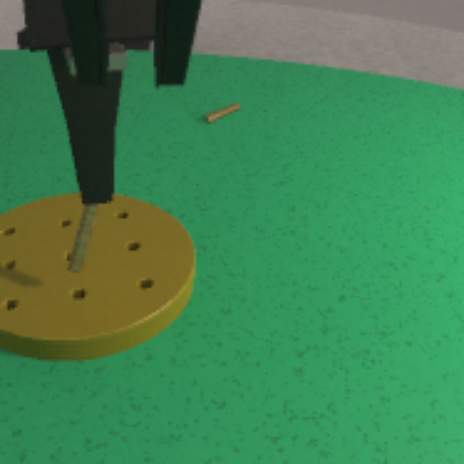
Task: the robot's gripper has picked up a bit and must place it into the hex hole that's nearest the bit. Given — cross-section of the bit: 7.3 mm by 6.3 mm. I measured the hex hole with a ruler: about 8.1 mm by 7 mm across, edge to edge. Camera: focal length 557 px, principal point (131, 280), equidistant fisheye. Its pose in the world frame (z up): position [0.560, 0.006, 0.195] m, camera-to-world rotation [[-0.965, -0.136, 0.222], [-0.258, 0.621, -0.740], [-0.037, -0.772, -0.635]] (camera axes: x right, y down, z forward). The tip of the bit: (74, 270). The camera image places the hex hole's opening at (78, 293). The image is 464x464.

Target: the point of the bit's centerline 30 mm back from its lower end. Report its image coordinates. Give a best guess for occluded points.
(90, 212)
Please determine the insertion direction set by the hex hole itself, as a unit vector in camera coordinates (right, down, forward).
[0.04, 0.77, 0.64]
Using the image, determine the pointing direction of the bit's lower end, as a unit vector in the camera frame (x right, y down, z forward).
[-0.28, 0.91, 0.30]
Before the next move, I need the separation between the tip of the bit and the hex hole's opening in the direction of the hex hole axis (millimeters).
12.7 mm
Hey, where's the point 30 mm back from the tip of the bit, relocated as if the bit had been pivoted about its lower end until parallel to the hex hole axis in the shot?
(67, 219)
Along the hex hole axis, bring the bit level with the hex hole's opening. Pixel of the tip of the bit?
(77, 290)
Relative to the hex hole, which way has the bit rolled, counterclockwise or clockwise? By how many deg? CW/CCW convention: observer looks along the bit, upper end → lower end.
Can't tell exactly from this view: somewhere between 38.0° clockwise and 23.0° counterclockwise. I'd look again from closer, or from another side.
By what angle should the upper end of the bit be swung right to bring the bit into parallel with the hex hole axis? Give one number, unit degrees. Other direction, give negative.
-21.4
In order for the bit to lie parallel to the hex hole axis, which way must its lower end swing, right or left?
right
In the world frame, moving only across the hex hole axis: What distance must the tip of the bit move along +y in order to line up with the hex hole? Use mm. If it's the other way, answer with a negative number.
2.1
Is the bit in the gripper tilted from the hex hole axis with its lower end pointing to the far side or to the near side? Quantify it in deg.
near side, 18.2°
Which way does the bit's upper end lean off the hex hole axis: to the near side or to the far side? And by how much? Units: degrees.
far side, 18.2°
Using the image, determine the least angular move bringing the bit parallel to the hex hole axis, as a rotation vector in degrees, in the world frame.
[-25, 13, 0]
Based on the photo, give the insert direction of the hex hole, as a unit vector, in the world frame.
[0.00, 0.00, -1.00]
